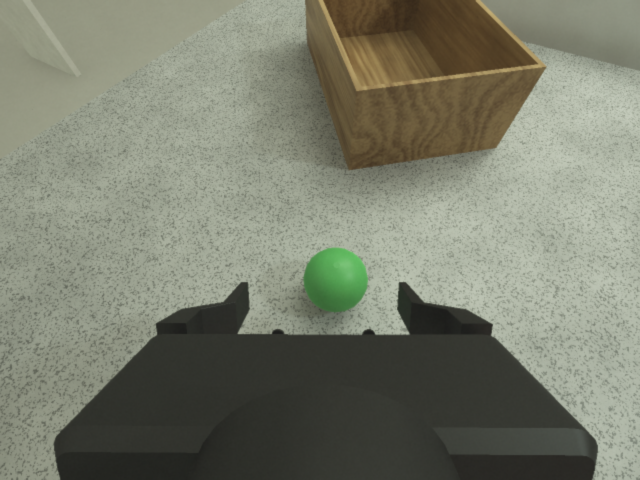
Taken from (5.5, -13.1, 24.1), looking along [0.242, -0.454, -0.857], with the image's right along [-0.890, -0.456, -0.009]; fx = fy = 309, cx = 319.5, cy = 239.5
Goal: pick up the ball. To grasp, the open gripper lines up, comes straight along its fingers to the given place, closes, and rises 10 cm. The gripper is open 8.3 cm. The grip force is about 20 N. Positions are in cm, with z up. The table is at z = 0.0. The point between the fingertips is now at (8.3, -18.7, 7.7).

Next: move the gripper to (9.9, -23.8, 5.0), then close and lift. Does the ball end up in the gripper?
No.

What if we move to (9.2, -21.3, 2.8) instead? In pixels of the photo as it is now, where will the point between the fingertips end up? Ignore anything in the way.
(328, 283)

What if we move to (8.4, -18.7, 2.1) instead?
(322, 323)

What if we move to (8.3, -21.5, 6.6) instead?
(343, 263)

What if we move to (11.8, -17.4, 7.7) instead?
(258, 289)
